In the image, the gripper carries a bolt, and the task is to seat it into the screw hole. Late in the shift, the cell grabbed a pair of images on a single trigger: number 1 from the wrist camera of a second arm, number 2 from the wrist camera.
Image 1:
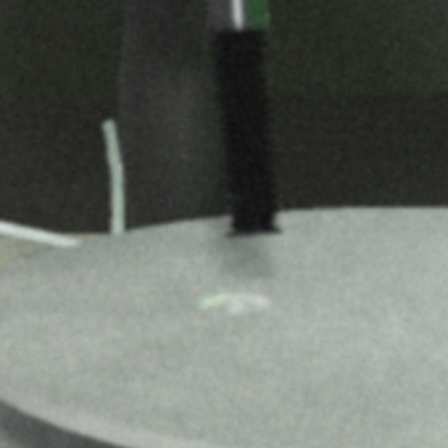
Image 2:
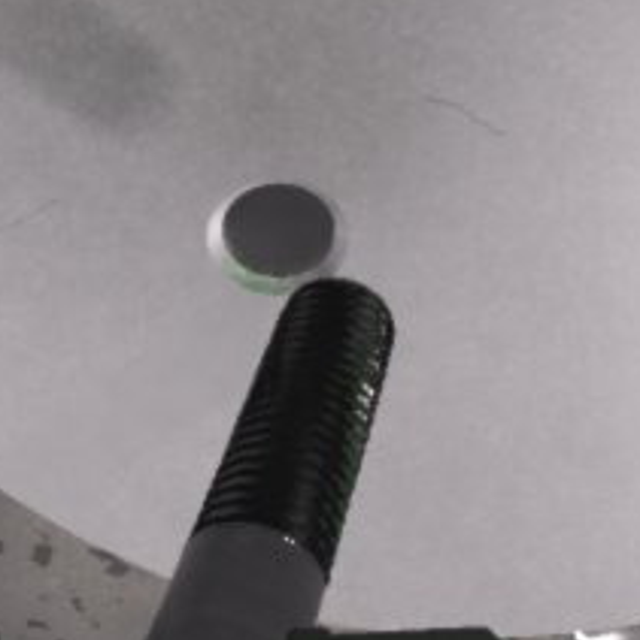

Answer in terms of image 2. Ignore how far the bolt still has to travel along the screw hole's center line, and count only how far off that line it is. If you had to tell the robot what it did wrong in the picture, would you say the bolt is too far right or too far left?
I'd say it's too far right.
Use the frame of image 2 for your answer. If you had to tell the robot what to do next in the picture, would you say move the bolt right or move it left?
I'd say move it left.
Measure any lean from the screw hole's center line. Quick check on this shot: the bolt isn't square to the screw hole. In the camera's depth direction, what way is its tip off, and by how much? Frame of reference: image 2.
Away from the camera, 5°
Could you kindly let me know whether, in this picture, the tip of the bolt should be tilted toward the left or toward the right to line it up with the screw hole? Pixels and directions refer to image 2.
The tip should be tilted toward the left.
